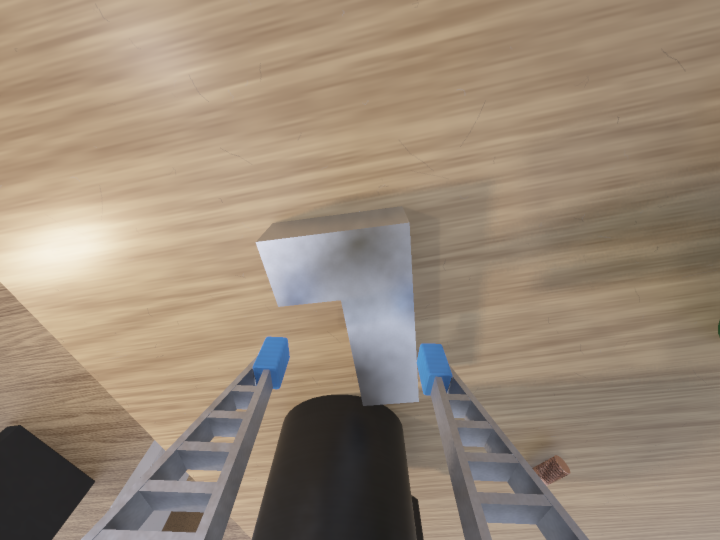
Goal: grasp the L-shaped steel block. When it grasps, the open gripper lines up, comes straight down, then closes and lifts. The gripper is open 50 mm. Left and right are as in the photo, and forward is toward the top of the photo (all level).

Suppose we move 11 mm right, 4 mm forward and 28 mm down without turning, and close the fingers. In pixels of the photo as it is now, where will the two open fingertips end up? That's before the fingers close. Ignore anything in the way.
[326, 297] and [432, 302]

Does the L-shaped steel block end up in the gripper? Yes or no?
Yes
